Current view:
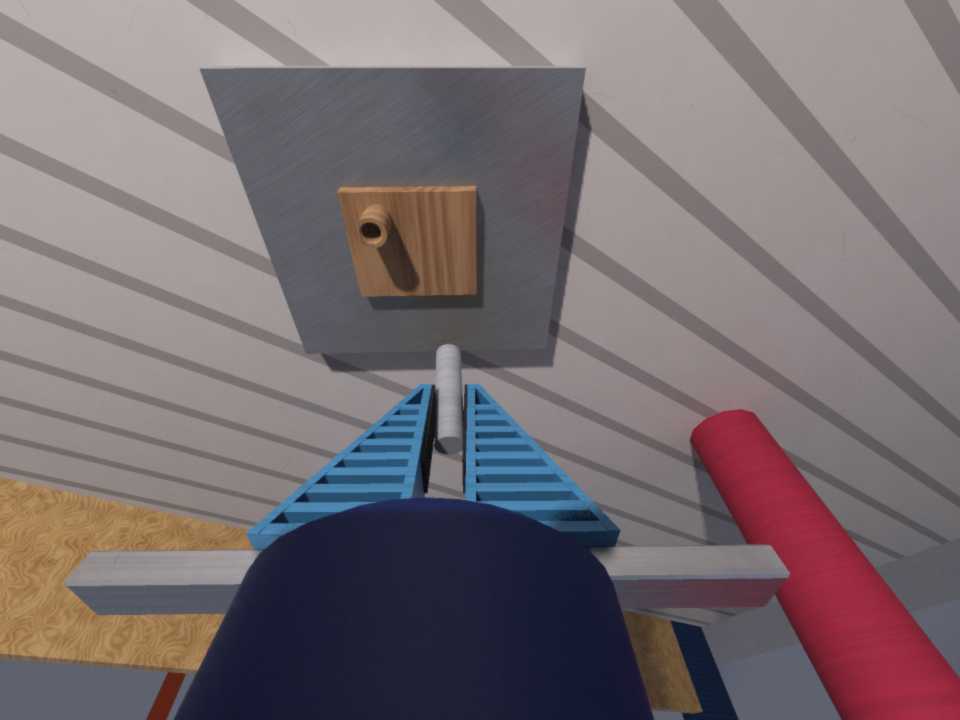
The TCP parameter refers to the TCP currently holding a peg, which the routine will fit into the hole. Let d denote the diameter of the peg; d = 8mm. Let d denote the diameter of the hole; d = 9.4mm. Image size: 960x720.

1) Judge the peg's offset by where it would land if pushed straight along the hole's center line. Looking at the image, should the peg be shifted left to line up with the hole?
Yes
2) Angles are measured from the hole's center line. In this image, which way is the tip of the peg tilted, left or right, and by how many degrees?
Left, 2 degrees
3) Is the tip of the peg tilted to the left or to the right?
The tip is tilted to the left.
